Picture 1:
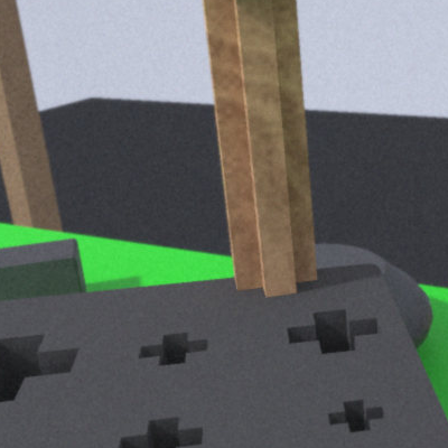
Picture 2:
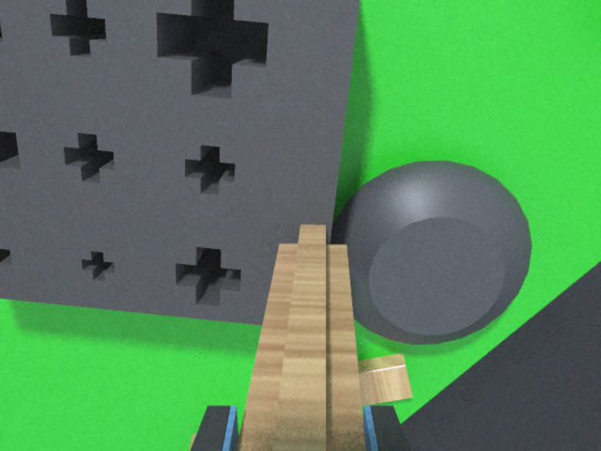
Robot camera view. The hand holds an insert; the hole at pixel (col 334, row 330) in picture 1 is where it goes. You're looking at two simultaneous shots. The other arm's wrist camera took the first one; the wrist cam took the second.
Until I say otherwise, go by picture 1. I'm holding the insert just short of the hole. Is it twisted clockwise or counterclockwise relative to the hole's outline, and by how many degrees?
Counterclockwise, 5 degrees.
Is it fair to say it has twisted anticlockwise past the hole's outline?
Yes
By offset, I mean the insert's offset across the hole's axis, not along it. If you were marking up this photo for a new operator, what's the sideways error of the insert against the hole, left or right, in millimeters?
Left, 16.8 mm
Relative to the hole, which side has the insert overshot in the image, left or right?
Left
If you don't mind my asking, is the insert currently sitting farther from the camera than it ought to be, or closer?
farther
